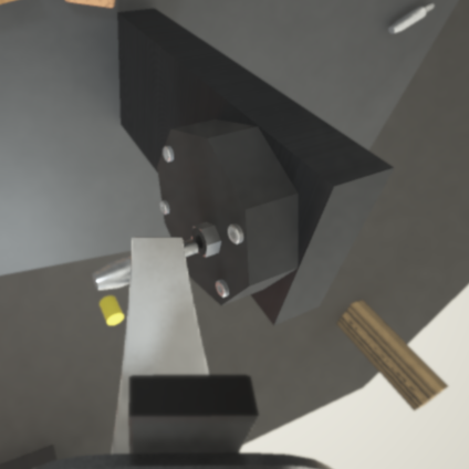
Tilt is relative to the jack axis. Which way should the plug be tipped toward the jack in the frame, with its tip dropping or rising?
dropping

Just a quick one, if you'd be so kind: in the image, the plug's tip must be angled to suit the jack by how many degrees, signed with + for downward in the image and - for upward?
+1.5°

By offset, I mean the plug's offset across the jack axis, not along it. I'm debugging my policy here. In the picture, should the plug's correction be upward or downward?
Upward

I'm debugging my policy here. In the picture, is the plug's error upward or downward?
Downward

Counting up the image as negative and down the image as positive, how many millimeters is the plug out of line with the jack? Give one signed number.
+1.0 mm
